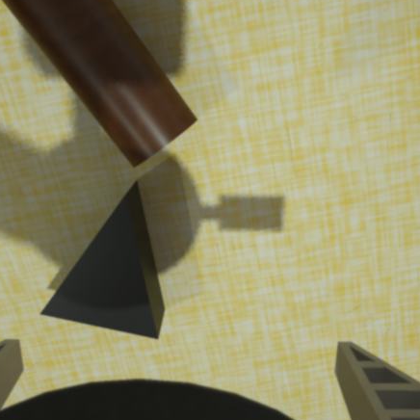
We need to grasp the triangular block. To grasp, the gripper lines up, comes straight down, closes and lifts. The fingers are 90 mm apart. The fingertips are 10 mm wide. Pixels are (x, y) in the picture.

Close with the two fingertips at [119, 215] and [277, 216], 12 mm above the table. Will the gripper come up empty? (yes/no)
yes
